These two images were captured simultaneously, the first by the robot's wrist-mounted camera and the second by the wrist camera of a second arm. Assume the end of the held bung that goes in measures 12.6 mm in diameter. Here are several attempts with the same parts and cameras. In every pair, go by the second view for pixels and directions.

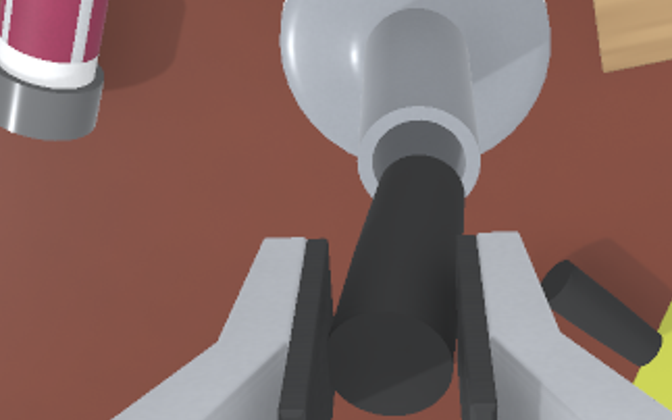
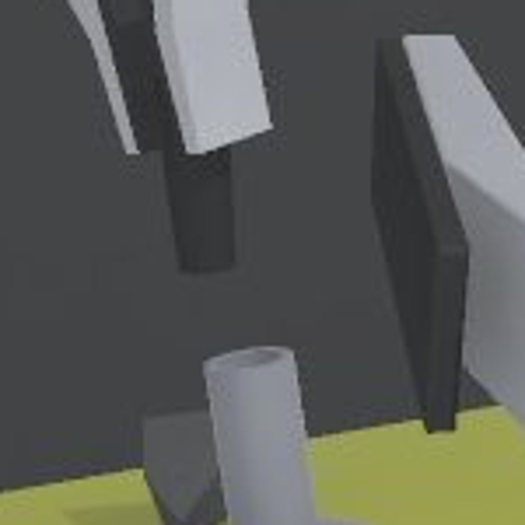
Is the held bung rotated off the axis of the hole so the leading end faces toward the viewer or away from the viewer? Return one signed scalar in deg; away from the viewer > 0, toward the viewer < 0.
5
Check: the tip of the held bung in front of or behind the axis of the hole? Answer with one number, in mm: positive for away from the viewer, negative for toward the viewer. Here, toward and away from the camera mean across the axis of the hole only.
-3
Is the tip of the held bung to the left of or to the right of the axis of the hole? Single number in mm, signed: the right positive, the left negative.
-5
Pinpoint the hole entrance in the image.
[248, 359]
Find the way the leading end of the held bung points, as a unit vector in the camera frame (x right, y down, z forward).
[0.09, 0.97, 0.22]

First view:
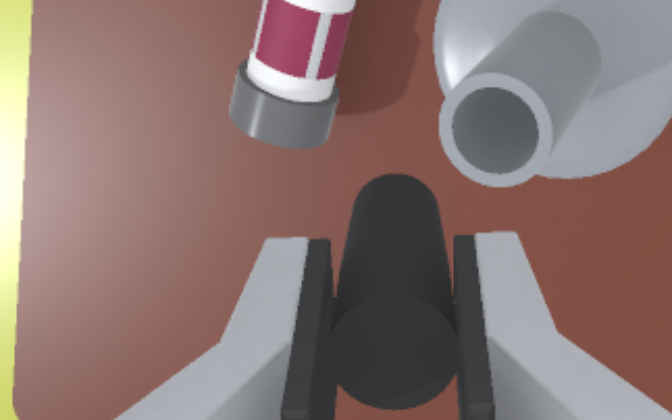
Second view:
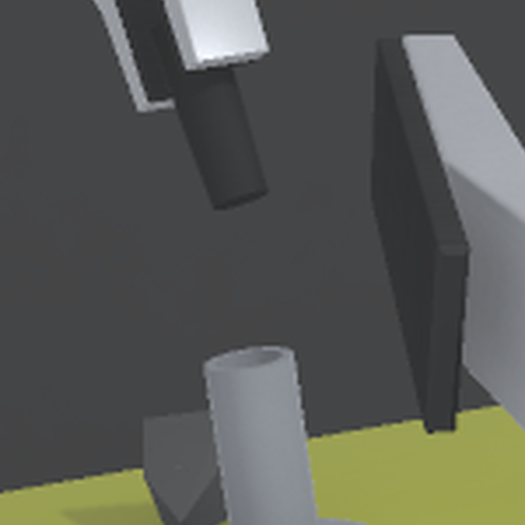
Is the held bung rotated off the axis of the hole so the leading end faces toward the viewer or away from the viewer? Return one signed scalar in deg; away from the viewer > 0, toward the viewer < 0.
-17
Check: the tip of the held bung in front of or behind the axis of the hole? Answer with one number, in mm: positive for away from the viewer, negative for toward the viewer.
-3
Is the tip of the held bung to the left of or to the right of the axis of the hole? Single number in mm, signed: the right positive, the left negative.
3
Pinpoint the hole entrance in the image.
[248, 359]
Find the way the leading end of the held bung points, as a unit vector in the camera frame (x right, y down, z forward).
[0.31, 0.94, -0.15]

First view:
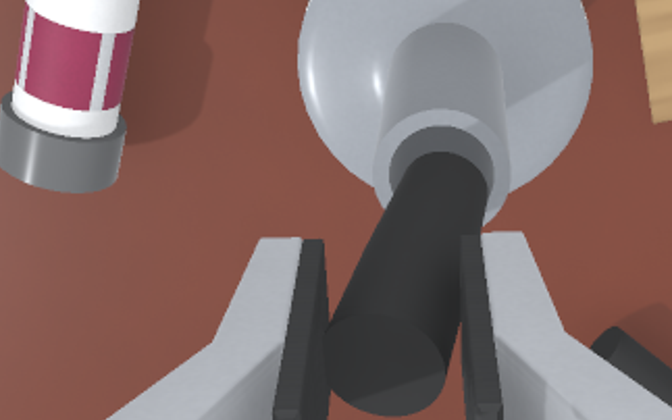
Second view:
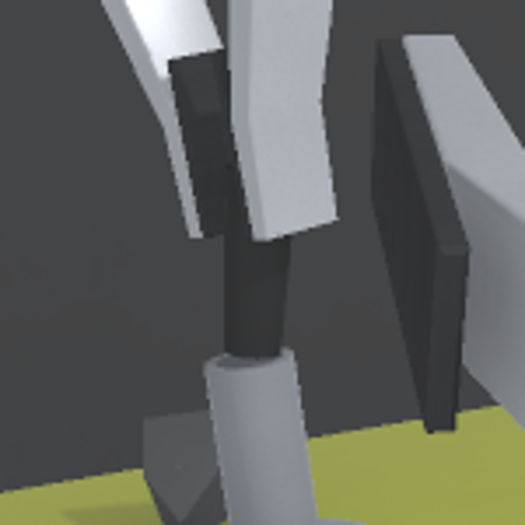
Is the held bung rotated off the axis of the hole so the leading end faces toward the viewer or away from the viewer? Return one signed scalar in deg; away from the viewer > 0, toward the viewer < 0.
5
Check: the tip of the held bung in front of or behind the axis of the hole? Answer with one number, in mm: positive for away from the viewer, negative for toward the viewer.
1
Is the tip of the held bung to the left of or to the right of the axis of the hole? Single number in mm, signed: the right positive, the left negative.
1
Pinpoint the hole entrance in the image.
[248, 359]
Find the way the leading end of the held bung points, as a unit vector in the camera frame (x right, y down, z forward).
[-0.04, 0.98, 0.21]

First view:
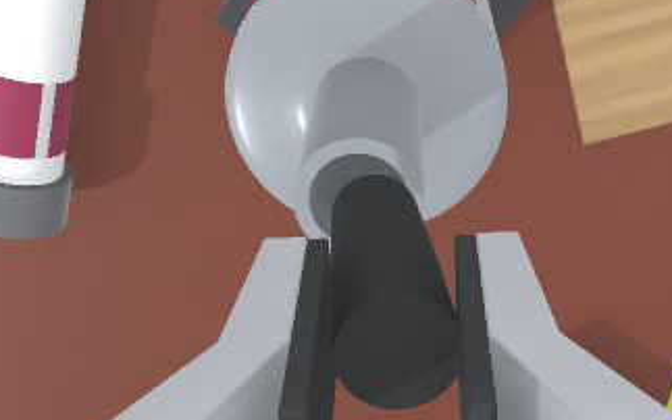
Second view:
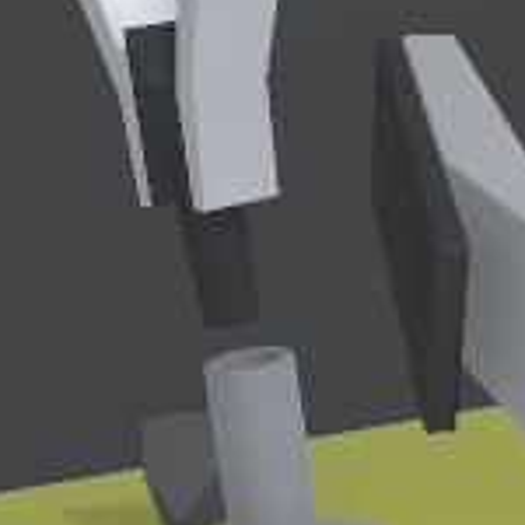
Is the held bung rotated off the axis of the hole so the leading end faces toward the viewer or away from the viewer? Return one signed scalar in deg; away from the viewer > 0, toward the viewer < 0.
-4
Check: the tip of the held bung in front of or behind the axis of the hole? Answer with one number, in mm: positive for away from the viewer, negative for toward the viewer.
2
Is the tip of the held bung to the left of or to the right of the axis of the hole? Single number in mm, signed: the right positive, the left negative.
-2
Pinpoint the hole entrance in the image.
[248, 359]
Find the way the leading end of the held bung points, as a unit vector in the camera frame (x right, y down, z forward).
[0.19, 0.98, 0.05]

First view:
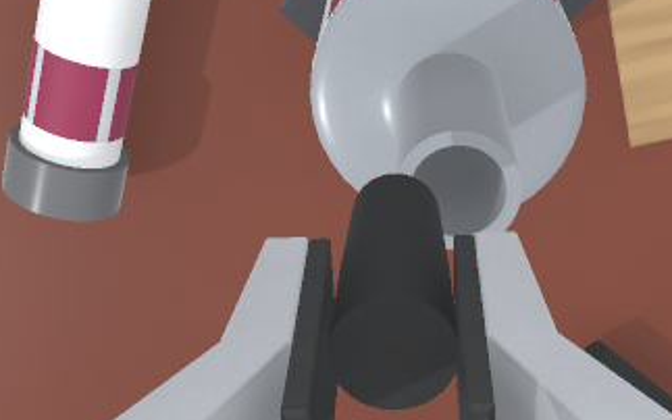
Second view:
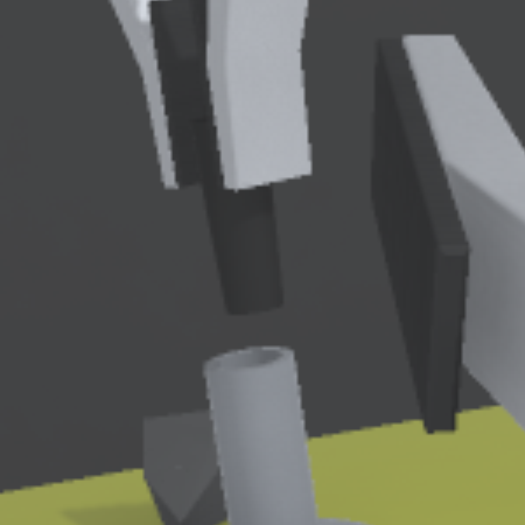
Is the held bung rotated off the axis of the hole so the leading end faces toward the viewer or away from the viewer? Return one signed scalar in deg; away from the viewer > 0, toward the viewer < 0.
0
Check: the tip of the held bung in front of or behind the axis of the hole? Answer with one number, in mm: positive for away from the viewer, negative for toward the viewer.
-8
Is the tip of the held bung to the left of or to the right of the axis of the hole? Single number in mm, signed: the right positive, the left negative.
3
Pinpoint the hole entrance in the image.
[248, 359]
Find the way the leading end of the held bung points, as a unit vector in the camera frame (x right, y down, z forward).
[0.15, 0.98, 0.13]
